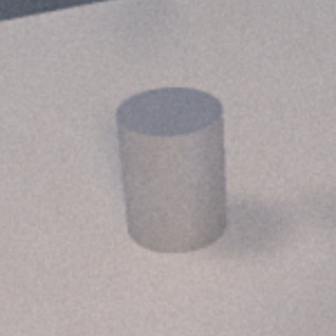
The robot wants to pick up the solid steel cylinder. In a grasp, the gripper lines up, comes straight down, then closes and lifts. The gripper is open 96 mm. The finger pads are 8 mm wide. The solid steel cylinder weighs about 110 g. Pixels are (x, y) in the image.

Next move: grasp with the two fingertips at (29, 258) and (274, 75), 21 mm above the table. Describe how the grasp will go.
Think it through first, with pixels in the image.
Way in: clear.
The fingers overlap it by 10 mm from their tips.
Width at the pads: 24 mm
Once gripped, the pads press on it head-on.
Weight: about 110 g
Center of mass: (173, 169), 1 mm horizontally from the middle of where it's gripped
The pads can hold that.
Answer: It's held firmly, and lifts cleanly.
